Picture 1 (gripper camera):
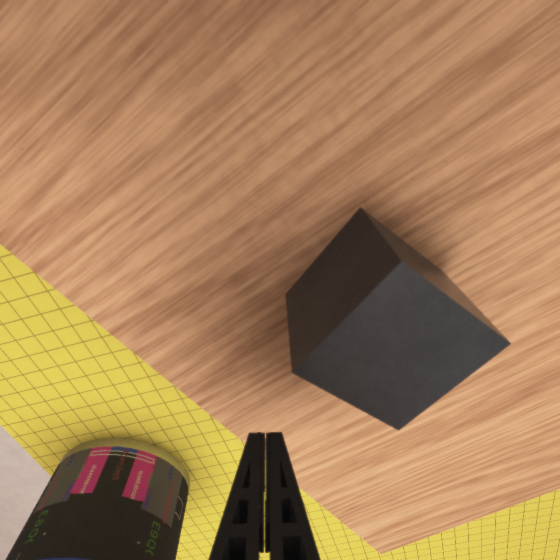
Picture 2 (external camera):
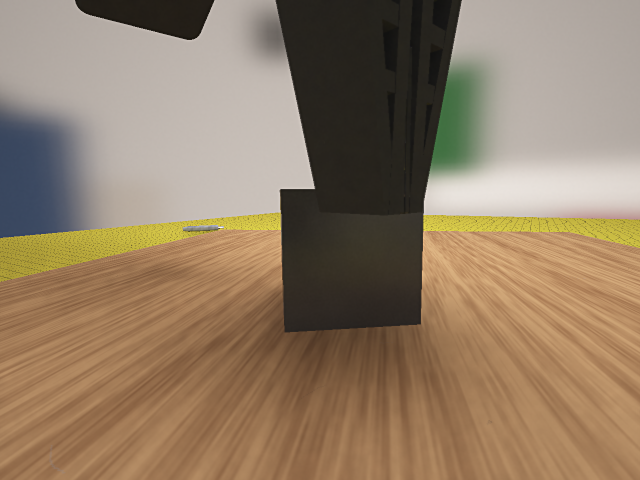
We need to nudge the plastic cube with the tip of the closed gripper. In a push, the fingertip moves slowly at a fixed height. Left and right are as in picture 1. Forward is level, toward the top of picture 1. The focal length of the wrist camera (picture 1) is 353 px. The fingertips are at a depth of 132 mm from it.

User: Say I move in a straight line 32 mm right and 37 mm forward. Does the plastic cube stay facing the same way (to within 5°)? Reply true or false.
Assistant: true
